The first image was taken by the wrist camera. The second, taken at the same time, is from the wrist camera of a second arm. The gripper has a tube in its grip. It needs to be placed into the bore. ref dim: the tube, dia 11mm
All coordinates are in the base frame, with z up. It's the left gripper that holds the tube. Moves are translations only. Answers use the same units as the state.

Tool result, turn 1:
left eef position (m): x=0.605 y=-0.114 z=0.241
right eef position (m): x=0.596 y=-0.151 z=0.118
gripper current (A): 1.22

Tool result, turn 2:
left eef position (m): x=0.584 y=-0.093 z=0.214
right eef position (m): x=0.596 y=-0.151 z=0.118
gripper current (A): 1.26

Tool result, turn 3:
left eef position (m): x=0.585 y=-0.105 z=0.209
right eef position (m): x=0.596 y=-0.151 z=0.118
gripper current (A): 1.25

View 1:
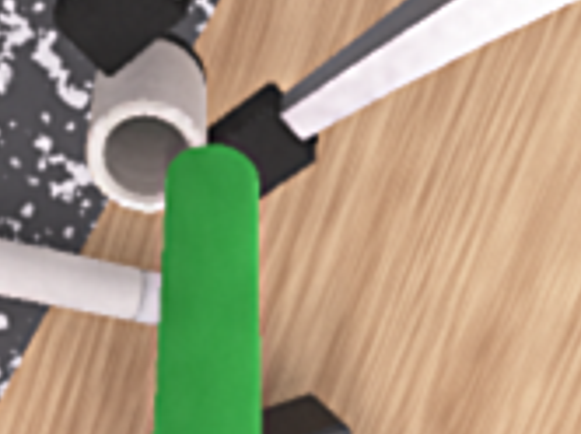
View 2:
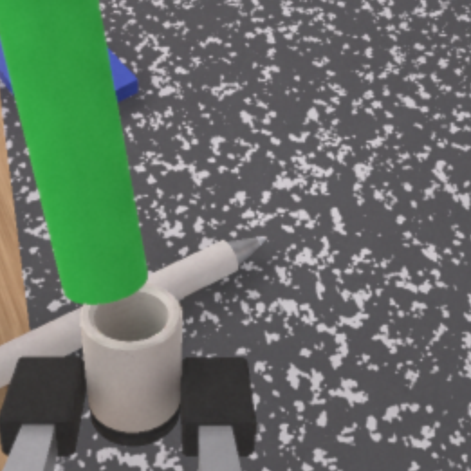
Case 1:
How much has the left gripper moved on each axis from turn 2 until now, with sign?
x=0.001 y=-0.012 z=-0.005
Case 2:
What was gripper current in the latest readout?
1.25 A
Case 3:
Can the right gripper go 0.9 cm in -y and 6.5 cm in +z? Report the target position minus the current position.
x=0.000 y=-0.009 z=0.065
